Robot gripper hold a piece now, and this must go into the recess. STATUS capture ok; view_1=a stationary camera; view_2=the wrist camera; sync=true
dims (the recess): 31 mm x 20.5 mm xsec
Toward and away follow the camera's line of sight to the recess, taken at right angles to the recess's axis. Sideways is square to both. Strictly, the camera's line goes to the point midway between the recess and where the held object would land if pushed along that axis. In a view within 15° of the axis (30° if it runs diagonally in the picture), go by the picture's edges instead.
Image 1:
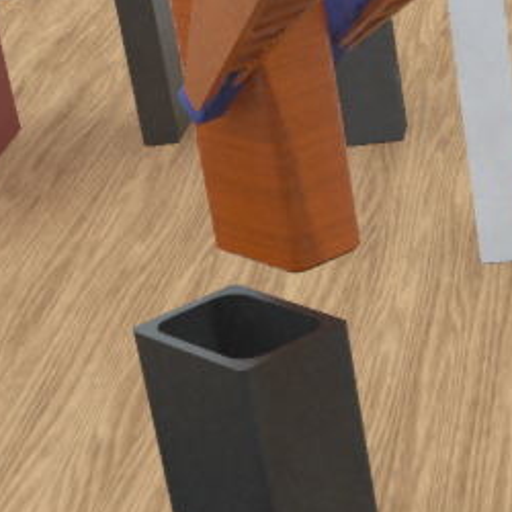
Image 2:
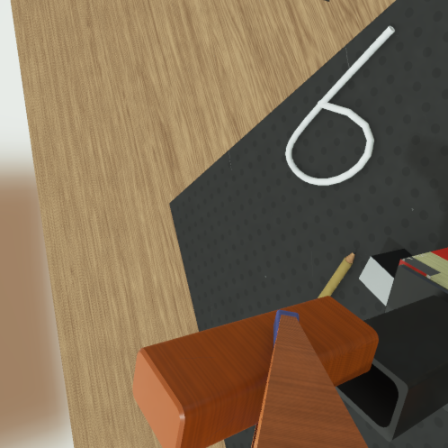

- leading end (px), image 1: [288, 247]
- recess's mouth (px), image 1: [238, 325]
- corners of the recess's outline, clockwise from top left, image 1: [146, 327], [232, 289], [331, 323], [244, 363]
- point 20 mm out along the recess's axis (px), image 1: [218, 224]
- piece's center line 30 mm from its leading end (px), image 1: [262, 97]
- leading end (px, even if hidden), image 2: [347, 331]
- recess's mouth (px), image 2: [362, 382]
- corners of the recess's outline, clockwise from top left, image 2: [339, 336], [401, 387], [386, 433], [328, 378]
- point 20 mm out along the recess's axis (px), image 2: [325, 400]
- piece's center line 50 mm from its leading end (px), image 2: [238, 372]
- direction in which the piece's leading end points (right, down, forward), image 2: [0.76, -0.03, 0.64]
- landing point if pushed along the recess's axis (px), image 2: [359, 327]
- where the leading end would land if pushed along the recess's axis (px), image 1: [294, 280]
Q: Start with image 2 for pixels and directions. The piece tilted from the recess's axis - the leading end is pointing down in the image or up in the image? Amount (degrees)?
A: 0°
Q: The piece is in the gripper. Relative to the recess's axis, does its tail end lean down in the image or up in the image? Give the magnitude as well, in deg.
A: 0°
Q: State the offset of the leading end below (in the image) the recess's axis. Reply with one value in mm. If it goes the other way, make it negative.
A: -18.4
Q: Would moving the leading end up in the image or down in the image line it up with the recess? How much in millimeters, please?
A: down, 18.4 mm
